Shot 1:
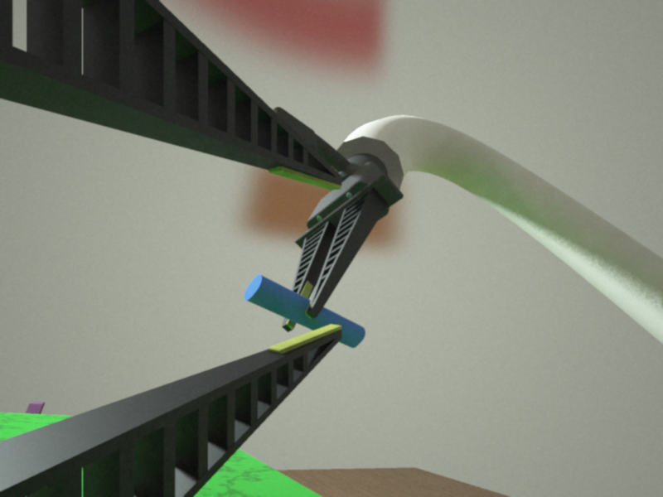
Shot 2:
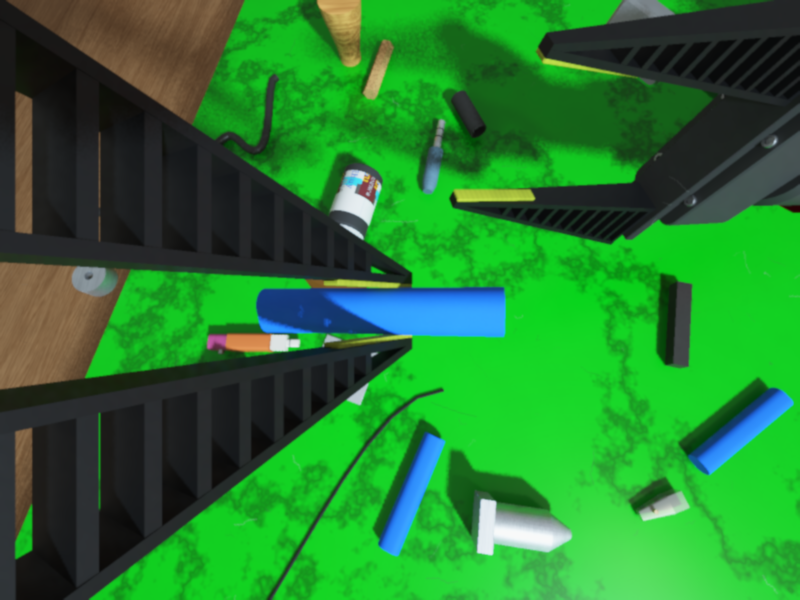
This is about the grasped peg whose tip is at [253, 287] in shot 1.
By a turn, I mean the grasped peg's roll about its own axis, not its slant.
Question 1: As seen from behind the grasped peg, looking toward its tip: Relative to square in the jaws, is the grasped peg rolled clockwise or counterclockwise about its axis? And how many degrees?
26° clockwise
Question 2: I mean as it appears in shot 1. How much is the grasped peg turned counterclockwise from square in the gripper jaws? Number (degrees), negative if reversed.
26
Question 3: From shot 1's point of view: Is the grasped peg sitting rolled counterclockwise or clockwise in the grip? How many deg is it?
26° counterclockwise
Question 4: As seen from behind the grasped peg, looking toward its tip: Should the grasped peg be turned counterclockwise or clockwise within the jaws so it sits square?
Counterclockwise
